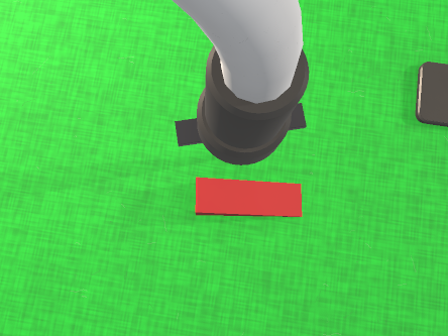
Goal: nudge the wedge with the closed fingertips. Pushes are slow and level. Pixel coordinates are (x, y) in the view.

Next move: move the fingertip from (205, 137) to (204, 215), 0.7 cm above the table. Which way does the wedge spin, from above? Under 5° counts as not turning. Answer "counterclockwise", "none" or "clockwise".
counterclockwise
